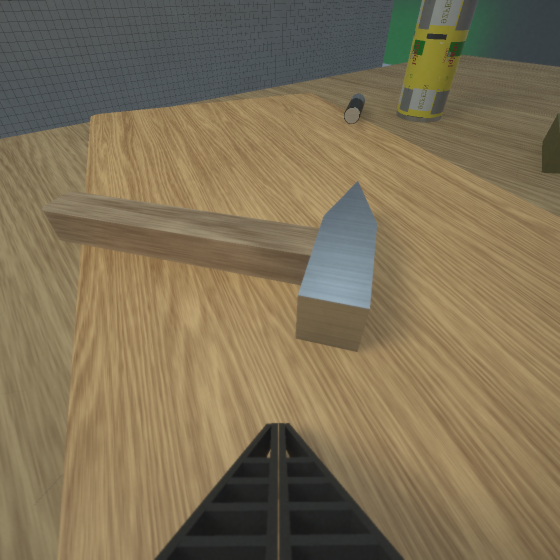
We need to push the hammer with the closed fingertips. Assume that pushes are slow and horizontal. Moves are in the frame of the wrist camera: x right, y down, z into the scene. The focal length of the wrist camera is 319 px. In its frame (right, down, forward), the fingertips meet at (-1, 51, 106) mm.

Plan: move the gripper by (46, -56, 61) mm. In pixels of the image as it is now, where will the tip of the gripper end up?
(366, 271)

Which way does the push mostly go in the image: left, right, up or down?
up

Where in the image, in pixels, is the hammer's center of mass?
(325, 258)

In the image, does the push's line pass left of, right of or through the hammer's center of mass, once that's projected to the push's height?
Right of it

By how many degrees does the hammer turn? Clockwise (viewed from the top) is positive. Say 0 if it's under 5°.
-29

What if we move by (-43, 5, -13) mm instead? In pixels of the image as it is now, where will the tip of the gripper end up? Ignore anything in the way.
(129, 472)

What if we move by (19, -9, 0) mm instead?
(334, 404)
